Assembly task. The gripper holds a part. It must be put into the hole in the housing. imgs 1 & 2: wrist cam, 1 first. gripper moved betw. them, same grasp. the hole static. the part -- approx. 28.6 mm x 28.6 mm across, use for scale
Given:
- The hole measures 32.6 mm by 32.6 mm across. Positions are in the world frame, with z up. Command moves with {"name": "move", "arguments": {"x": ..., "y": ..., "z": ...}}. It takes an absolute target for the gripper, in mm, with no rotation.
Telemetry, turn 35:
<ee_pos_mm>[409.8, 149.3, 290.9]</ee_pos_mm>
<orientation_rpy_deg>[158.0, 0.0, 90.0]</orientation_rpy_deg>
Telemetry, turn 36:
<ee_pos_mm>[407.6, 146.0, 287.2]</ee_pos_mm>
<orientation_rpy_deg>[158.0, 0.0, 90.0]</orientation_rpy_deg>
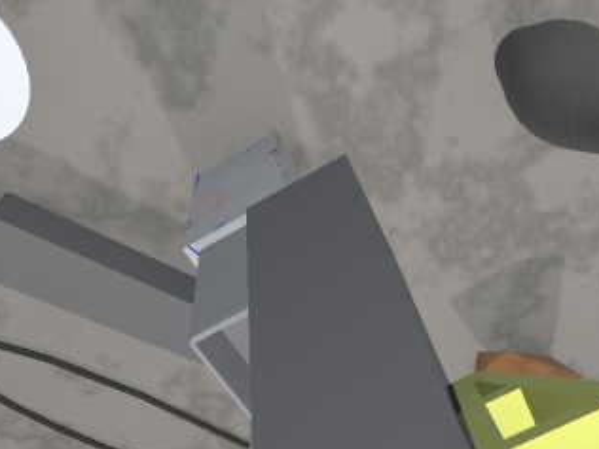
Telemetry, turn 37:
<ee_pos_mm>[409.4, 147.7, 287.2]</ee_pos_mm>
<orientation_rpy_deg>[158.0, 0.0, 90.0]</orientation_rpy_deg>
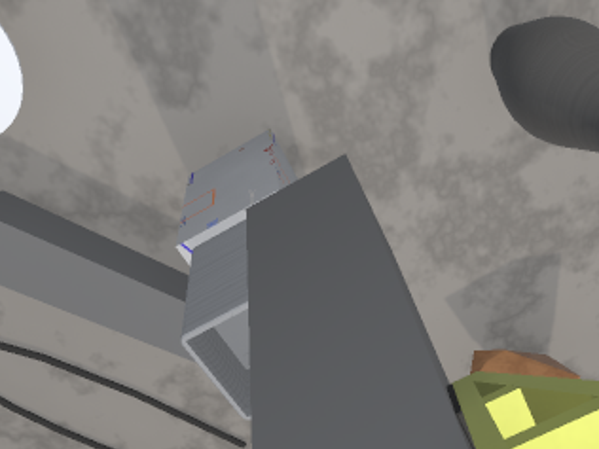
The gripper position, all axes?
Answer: [409.4, 147.7, 287.2]
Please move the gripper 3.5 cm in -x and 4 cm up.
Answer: {"name": "move", "arguments": {"x": 374.4, "y": 147.7, "z": 327.2}}
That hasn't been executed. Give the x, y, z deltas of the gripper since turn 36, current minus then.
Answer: [1.8, 1.7, 0.0]
